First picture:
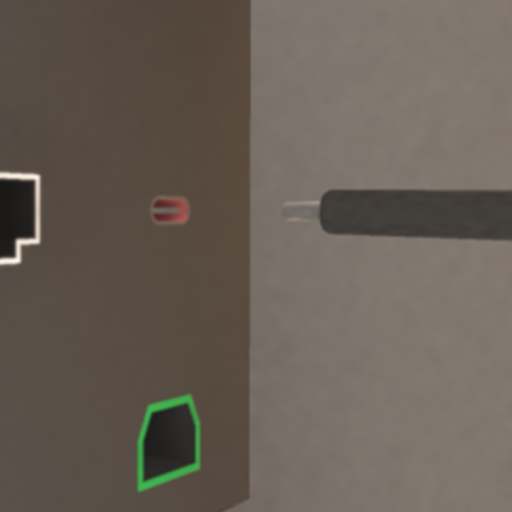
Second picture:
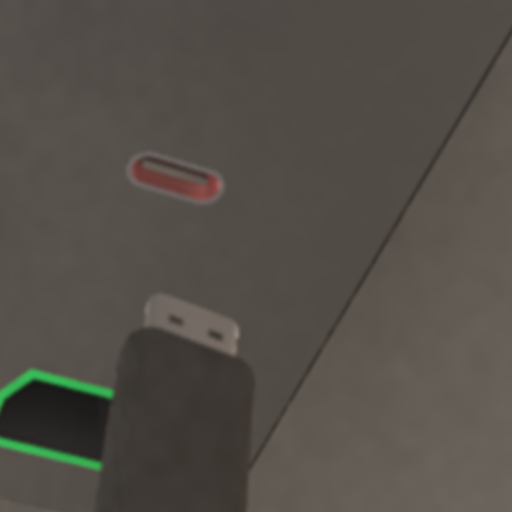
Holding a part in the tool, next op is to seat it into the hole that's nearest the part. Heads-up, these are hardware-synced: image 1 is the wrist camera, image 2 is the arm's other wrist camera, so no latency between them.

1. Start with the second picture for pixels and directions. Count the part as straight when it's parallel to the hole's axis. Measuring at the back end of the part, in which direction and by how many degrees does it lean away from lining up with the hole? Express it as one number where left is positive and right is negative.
+8°

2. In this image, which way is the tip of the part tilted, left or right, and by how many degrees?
Right, 8 degrees

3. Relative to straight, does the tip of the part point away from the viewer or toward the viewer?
away
